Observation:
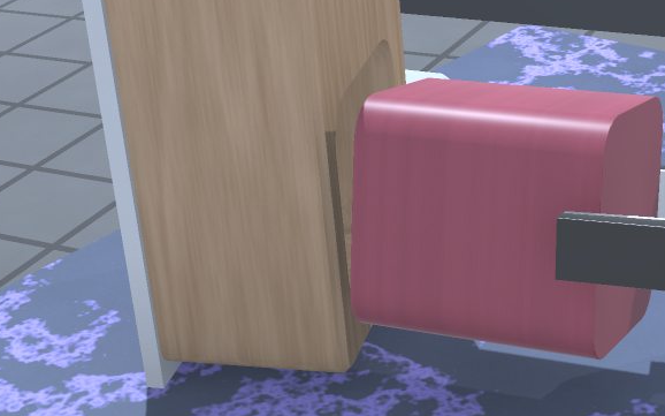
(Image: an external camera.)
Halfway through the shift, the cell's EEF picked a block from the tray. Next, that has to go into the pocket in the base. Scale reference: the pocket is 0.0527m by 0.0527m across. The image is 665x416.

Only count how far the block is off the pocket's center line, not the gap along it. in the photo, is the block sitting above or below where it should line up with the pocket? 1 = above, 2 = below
2
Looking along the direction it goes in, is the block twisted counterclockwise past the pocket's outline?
No.
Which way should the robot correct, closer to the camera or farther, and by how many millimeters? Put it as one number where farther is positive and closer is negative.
+16 mm
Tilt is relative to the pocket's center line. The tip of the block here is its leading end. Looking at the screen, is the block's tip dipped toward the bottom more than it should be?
No
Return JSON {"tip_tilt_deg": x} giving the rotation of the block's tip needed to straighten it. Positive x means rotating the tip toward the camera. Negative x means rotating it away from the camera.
{"tip_tilt_deg": 8}
